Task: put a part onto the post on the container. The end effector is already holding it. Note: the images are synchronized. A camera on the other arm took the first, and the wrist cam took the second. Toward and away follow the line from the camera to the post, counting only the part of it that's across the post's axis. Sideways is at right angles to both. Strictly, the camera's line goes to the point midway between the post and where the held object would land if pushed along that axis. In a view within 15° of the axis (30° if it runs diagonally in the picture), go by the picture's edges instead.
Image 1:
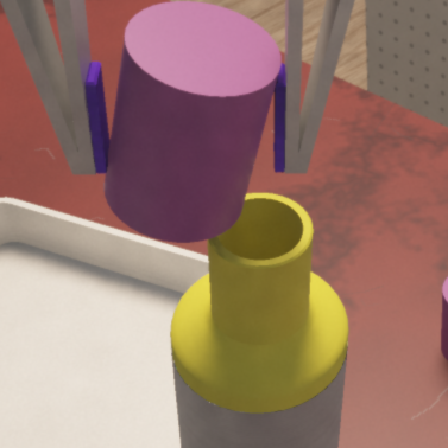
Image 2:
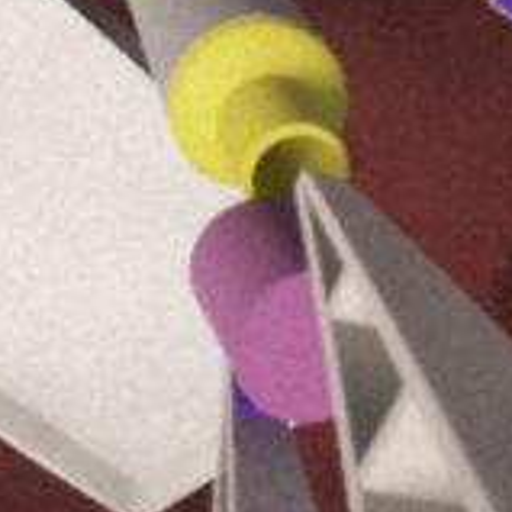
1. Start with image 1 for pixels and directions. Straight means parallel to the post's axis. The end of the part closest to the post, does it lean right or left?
It leans left.
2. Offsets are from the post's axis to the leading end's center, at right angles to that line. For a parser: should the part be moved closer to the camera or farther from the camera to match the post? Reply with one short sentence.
It should be moved closer to the camera.
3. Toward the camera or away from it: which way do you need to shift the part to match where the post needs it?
Toward
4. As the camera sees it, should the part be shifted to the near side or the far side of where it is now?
the near side
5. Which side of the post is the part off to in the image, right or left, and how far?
Left, 11.6 mm
